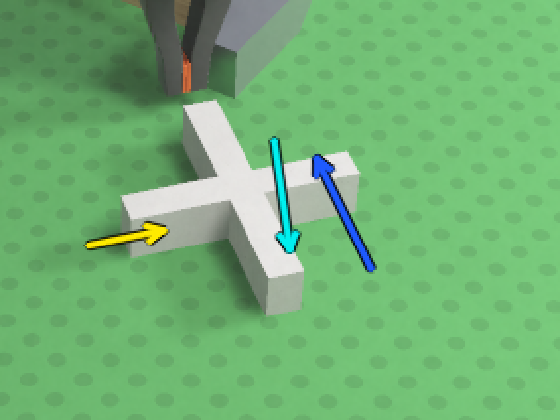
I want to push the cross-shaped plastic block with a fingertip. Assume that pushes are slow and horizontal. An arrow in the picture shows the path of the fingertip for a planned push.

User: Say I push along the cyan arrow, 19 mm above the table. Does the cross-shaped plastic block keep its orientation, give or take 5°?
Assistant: No.
